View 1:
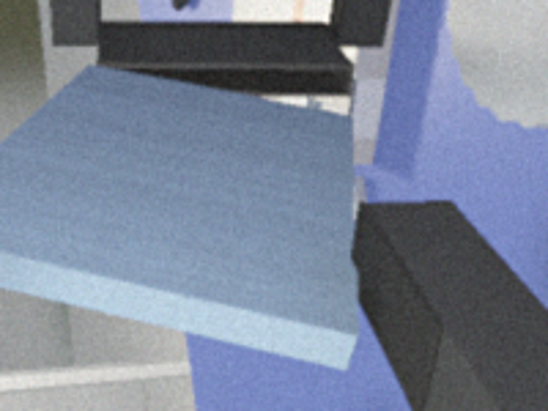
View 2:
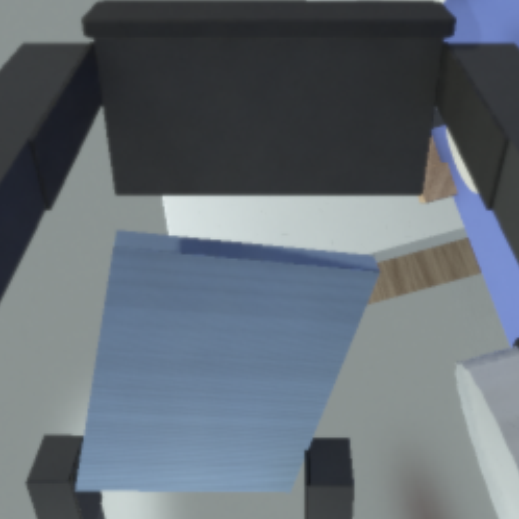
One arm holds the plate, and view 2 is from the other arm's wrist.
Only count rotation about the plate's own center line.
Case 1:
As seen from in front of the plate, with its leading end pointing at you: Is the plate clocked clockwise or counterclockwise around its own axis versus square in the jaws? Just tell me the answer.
Counterclockwise

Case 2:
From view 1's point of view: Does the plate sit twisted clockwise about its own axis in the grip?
Yes

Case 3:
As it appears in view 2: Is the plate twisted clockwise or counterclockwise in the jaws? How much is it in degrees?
Counterclockwise, 8°

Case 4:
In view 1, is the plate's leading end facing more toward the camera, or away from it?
Away

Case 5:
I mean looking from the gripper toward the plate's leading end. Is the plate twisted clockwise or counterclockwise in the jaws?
Clockwise
